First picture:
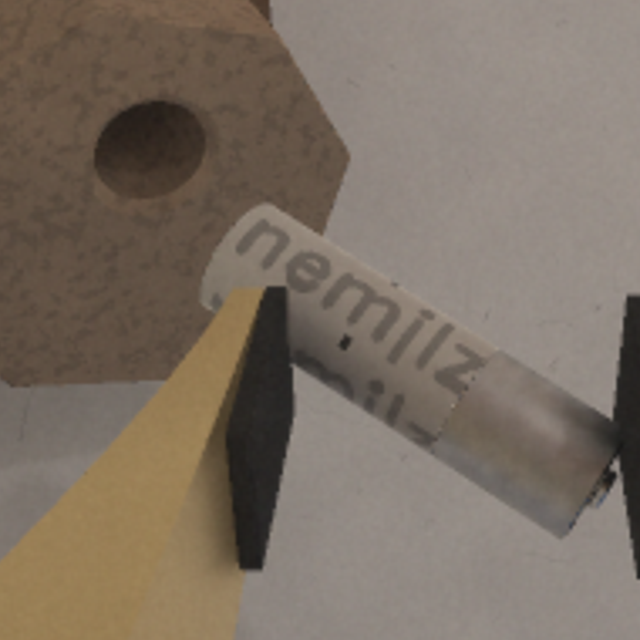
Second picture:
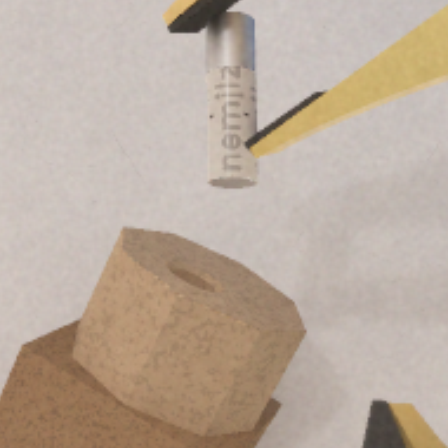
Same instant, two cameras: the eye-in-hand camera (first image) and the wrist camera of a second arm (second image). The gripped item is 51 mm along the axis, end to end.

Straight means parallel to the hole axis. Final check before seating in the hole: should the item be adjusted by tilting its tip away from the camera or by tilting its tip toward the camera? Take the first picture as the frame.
It should be adjusted by tilting its tip 27° away from the camera.

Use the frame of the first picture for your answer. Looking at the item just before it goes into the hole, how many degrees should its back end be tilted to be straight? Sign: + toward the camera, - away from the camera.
+27°

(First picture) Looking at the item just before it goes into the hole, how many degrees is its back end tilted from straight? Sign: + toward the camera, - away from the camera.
-27°

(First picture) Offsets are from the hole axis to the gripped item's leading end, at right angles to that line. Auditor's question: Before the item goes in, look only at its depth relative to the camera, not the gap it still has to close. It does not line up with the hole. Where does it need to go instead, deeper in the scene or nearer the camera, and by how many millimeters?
Deeper in the scene, 4.8 mm

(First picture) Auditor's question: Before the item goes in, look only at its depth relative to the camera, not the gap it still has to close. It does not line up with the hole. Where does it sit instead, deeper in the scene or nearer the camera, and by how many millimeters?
Nearer the camera, 4.8 mm

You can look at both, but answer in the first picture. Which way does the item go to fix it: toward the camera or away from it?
Away from the camera, 4.8 mm.

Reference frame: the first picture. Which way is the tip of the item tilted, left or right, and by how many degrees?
Left, 24 degrees

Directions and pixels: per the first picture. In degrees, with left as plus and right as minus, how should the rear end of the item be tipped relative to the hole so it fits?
+24°

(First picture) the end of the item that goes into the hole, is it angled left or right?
left
